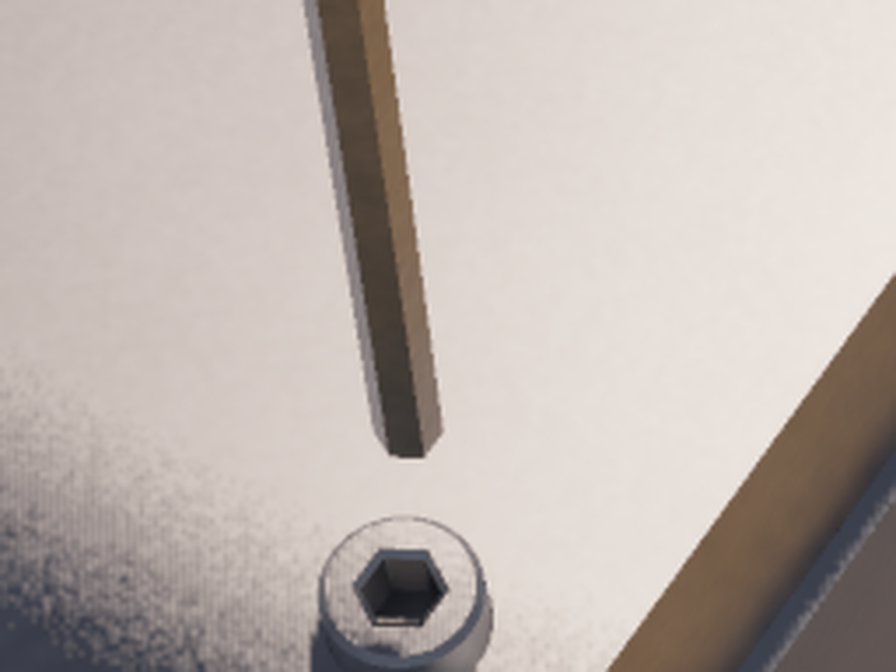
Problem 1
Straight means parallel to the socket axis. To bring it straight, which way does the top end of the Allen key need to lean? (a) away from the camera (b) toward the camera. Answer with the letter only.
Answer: b
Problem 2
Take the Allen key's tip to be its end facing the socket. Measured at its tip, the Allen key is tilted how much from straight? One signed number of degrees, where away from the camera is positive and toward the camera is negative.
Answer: -4°
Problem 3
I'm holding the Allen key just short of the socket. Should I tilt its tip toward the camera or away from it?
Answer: Away from the camera.
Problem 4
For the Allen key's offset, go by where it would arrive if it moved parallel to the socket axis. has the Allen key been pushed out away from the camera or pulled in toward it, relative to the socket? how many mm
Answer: pushed out away from the camera, 1.2 mm
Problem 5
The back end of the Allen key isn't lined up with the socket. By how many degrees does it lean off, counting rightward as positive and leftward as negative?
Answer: +3°
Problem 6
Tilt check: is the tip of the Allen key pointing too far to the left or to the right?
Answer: left
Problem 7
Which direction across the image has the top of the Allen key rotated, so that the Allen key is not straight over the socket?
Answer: Right
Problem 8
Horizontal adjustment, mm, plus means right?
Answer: -2.0 mm
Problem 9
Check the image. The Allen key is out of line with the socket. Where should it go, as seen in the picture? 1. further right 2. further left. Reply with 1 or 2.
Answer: 2
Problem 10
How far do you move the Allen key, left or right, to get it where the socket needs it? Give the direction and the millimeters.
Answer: 2.0 mm left
